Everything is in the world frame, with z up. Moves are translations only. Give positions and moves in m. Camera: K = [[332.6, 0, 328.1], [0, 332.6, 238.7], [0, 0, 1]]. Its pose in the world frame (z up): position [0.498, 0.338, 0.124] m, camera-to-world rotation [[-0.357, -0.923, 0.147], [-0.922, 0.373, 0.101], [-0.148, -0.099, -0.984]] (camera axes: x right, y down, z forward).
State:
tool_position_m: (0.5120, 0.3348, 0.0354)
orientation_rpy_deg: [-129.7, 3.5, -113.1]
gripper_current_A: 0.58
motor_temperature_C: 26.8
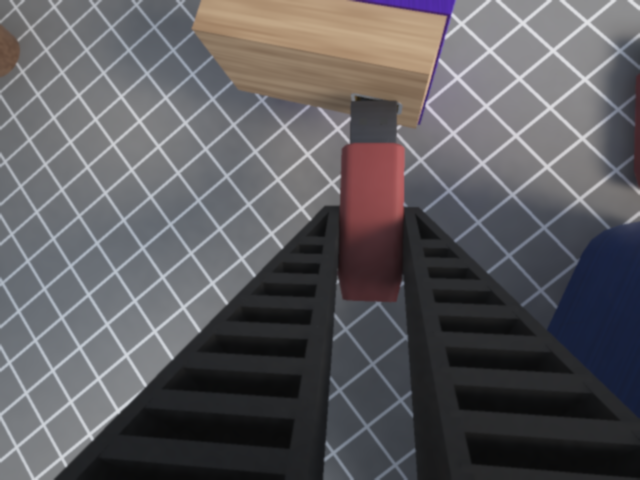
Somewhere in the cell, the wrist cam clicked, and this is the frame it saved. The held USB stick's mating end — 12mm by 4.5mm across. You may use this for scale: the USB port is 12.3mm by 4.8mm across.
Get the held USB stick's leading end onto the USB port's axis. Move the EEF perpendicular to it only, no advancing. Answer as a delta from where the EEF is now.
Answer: (-0.0002, -0.0002, -0.0028)
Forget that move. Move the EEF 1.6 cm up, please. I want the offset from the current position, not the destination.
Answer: (0.0000, 0.0000, 0.0160)
